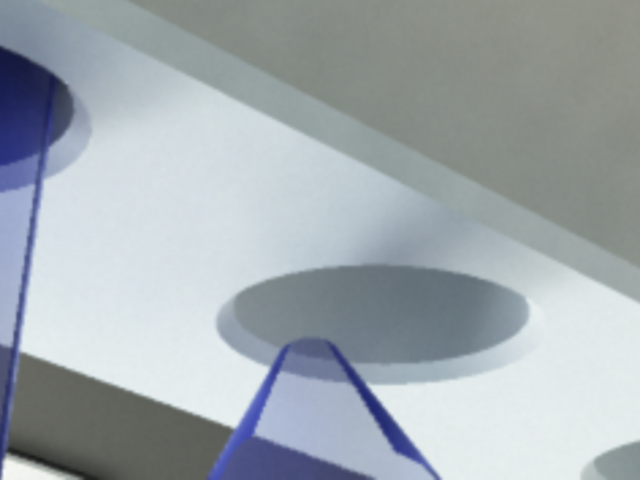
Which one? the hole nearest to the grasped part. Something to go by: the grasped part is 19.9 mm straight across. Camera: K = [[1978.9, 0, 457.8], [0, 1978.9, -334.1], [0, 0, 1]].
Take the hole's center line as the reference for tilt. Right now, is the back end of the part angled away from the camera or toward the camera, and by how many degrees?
Toward the camera, 28 degrees

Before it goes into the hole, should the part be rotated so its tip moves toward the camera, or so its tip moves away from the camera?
It should be rotated so its tip moves toward the camera.

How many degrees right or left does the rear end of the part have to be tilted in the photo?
5° left.

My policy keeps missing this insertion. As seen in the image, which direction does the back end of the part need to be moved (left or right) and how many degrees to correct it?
Left, 5 degrees

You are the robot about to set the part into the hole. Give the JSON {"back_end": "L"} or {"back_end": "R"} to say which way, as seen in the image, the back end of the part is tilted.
{"back_end": "R"}

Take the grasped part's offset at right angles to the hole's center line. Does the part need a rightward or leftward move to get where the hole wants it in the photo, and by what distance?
Rightward, 5 mm

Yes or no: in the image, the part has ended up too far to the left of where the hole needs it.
Yes
